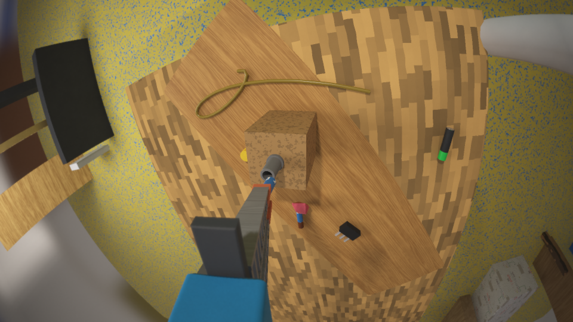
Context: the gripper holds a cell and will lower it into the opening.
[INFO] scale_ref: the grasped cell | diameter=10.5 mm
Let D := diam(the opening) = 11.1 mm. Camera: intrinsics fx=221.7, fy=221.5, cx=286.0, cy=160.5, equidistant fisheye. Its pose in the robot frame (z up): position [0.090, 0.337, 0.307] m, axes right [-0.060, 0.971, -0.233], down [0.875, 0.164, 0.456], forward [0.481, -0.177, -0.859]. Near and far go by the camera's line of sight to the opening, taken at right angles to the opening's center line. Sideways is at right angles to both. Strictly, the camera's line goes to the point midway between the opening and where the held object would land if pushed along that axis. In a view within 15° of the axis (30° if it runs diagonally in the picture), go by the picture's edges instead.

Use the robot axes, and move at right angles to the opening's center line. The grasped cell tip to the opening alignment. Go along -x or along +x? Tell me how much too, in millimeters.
0.0 mm
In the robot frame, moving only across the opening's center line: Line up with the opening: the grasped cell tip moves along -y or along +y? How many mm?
-y, 6.6 mm
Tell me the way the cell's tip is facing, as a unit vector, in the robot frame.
[0.10, -0.04, -0.99]
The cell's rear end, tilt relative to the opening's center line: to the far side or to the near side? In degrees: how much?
Can't tell exactly from this view: probably between 32° to the near side and 6° to the far side. I'd look again from closer, or from another side.
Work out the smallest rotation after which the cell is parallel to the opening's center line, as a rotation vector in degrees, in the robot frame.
[2, 5, 0]
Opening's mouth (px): (267, 175)
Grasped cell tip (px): (271, 181)
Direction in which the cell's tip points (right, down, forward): [0.19, -0.38, 0.91]
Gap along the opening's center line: 8.7 mm
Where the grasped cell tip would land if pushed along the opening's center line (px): (273, 176)
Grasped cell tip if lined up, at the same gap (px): (264, 180)
